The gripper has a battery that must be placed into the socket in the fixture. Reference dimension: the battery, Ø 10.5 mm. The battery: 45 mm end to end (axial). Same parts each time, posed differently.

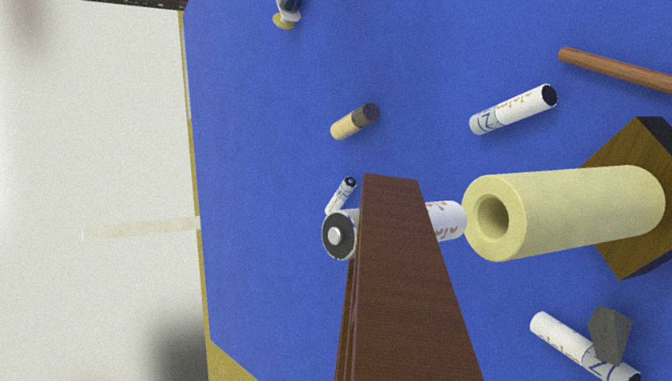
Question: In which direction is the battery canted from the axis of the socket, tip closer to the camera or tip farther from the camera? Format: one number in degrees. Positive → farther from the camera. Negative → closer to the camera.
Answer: 18
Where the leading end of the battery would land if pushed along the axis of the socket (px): [484, 215]
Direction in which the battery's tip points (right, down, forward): [0.70, -0.02, 0.71]

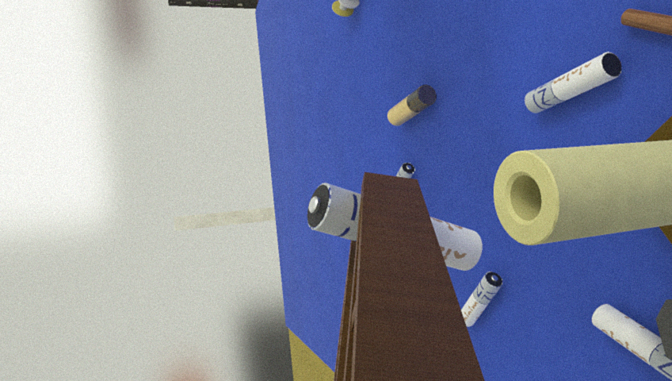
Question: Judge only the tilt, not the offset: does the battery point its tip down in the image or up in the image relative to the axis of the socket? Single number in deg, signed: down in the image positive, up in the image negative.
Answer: 19
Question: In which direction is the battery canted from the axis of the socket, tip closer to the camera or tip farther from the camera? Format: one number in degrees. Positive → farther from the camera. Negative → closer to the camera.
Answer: 12
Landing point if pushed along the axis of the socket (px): [518, 243]
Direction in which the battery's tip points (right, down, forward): [0.86, 0.28, 0.44]

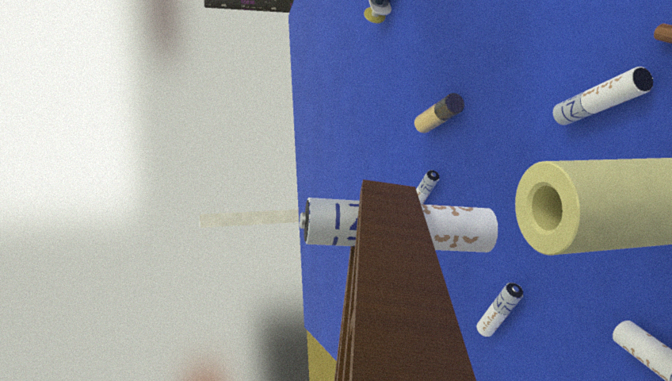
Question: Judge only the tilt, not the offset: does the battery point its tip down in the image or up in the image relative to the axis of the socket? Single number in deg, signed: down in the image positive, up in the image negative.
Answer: 6
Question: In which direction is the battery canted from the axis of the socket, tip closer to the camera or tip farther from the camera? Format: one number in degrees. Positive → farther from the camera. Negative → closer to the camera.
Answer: -6
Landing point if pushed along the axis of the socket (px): [559, 225]
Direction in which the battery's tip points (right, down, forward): [0.99, 0.06, 0.15]

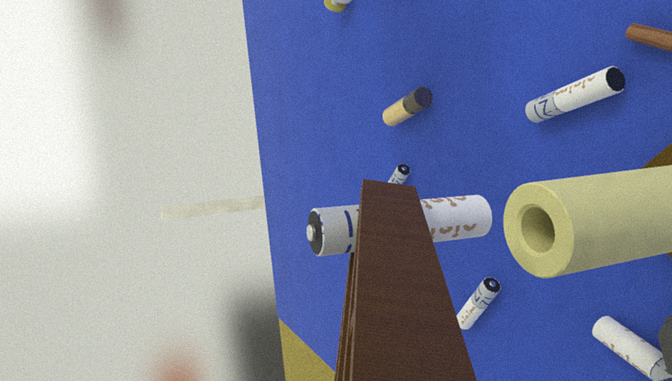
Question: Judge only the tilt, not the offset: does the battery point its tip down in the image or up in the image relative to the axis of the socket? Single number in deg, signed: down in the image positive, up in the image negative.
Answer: 2
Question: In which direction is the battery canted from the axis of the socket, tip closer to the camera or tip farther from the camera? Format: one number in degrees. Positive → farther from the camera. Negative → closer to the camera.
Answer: 2
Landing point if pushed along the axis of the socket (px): [524, 208]
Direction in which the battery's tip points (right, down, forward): [0.93, -0.06, 0.37]

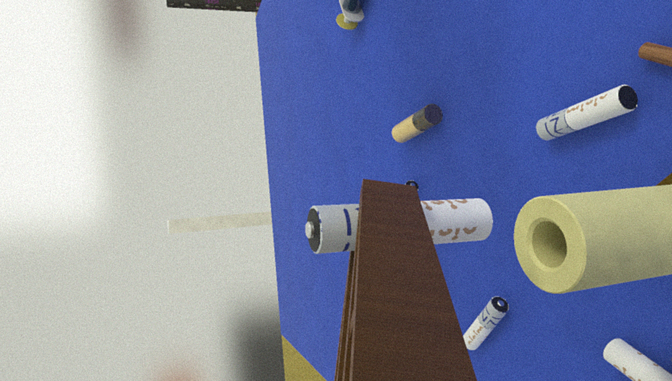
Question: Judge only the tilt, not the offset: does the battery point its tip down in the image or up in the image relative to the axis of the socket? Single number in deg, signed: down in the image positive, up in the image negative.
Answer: 2
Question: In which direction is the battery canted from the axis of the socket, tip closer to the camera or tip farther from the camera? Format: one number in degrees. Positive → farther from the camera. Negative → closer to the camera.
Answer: 2
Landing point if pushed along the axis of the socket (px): [531, 214]
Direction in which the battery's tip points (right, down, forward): [0.94, -0.03, 0.35]

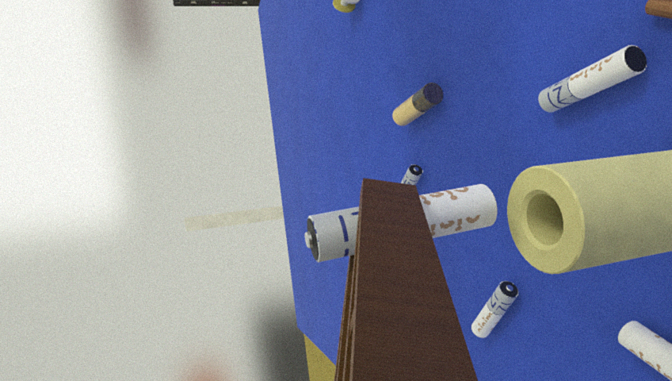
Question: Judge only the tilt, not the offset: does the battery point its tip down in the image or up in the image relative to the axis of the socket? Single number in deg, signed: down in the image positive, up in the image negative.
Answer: -3
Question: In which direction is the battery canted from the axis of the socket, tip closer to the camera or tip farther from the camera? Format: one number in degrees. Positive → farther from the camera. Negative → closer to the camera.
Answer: -3
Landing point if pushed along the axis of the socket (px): [507, 201]
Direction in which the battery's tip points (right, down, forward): [0.96, -0.16, 0.25]

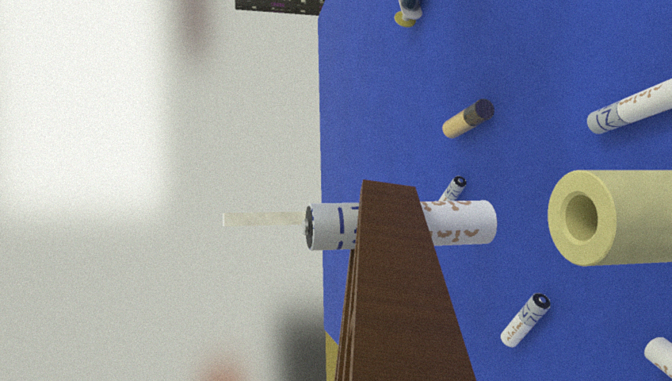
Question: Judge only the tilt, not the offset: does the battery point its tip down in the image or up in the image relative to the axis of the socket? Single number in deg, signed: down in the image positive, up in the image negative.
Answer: 0
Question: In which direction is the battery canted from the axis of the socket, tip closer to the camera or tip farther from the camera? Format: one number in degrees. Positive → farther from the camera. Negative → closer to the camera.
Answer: 0
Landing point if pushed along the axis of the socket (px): [579, 219]
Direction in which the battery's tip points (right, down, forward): [0.97, -0.01, 0.23]

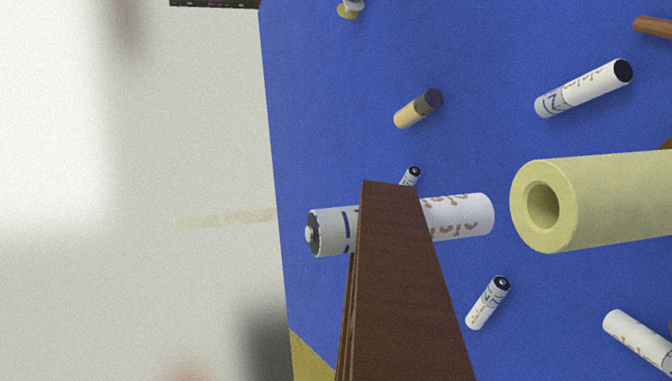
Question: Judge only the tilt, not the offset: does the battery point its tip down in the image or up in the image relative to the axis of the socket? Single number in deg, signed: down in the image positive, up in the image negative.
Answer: 0
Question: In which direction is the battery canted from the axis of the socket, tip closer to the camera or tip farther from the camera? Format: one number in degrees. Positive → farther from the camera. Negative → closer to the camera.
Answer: 0
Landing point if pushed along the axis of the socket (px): [539, 206]
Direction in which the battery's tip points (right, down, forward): [0.95, -0.08, 0.32]
